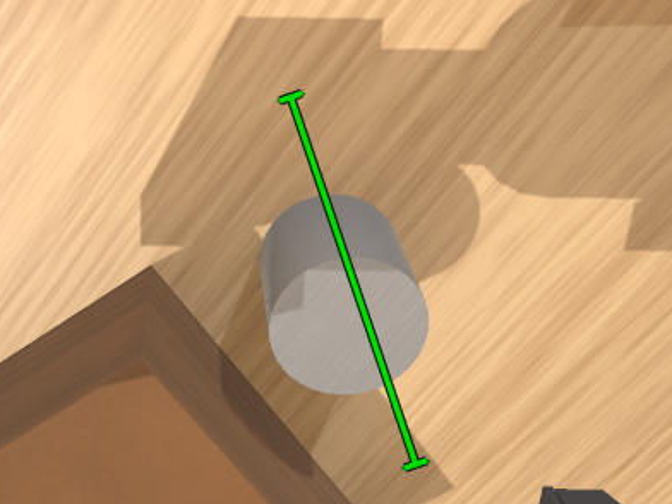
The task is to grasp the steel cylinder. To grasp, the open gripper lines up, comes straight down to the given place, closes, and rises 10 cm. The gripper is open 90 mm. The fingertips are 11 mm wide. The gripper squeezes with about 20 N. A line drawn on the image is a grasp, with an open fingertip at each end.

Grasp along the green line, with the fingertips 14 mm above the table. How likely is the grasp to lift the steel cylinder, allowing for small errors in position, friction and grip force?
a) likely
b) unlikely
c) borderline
a
